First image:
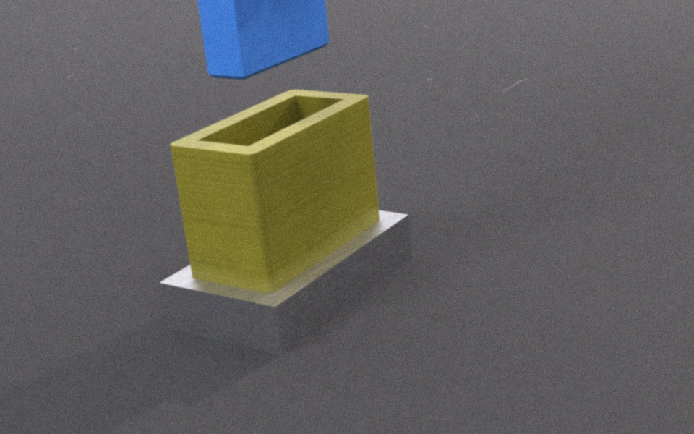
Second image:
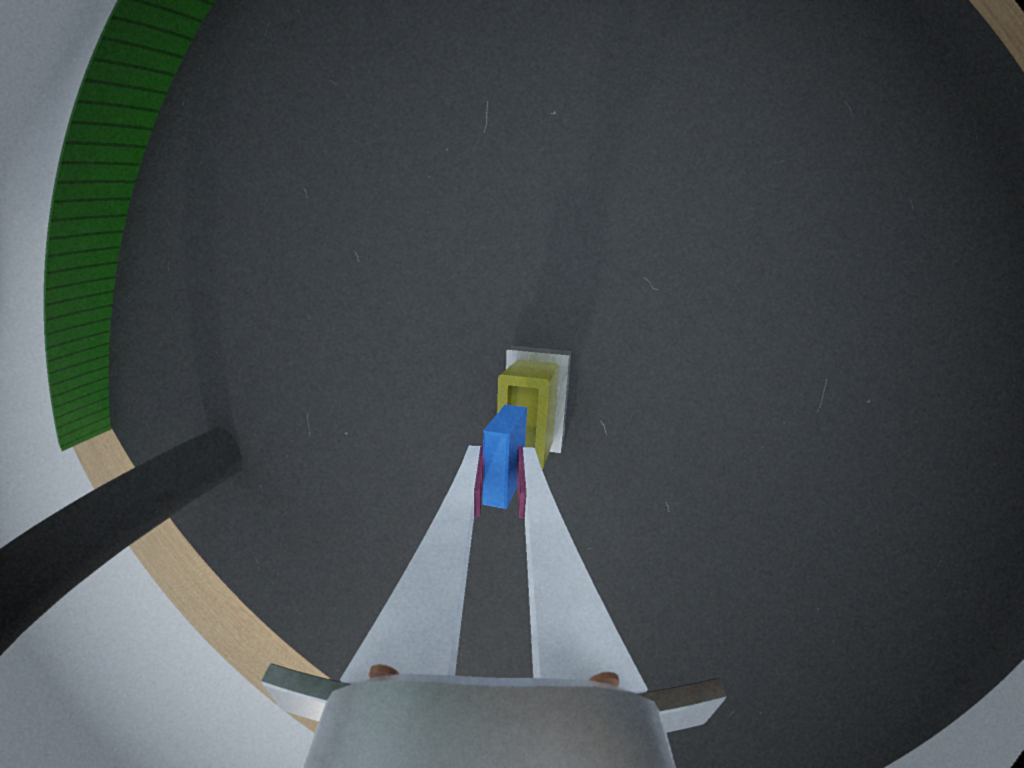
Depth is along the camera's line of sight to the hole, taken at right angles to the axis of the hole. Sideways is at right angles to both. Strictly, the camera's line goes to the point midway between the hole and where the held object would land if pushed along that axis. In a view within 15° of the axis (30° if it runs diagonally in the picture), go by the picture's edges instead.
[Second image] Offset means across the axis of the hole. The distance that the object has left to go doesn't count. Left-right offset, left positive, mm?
-1.1 mm

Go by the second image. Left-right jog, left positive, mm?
1.1 mm

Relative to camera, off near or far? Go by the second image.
Far

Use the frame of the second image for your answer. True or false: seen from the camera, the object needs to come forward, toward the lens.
True
